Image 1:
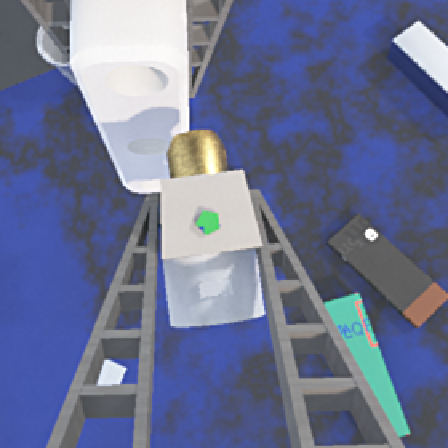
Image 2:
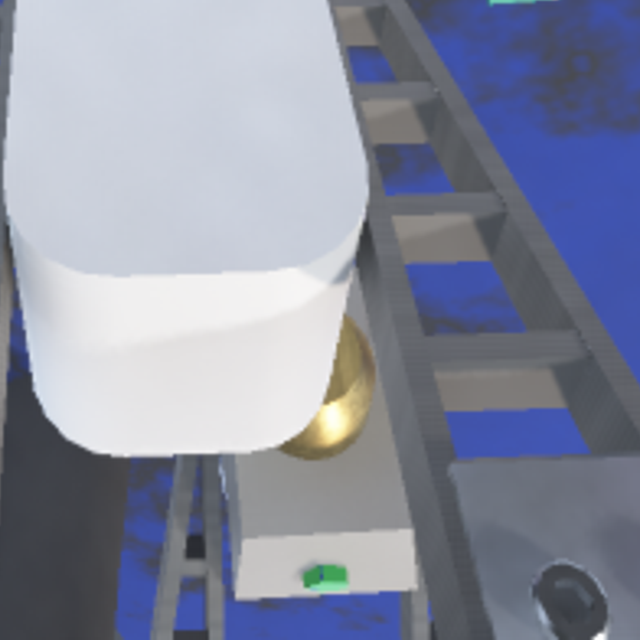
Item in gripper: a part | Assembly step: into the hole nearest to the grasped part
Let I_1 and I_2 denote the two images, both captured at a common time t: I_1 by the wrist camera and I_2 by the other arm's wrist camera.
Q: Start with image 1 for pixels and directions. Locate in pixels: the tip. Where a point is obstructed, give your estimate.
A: (193, 136)
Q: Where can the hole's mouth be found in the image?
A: (136, 81)
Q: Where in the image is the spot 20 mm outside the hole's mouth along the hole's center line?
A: (138, 158)
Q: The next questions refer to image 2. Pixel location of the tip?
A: (309, 352)
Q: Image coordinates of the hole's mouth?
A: (191, 334)
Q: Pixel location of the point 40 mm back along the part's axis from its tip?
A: (303, 459)
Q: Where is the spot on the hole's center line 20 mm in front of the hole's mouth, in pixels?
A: (187, 424)
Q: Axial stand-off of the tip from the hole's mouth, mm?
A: 13 mm
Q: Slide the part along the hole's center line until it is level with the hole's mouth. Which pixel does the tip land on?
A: (320, 289)
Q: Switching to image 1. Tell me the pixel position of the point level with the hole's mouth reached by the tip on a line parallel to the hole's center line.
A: (191, 87)
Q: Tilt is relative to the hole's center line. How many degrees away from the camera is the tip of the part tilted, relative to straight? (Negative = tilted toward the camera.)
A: -7°
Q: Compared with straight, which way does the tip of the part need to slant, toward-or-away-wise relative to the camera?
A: Away from the camera
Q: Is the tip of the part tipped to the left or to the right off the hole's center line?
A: left
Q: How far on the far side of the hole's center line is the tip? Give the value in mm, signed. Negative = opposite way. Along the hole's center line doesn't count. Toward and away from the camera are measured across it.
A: 4
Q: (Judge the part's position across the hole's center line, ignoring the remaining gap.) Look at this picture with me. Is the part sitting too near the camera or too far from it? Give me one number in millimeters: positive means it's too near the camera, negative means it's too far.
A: -4 mm
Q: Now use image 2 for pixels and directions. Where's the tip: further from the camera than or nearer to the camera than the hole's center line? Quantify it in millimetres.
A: further, 7 mm
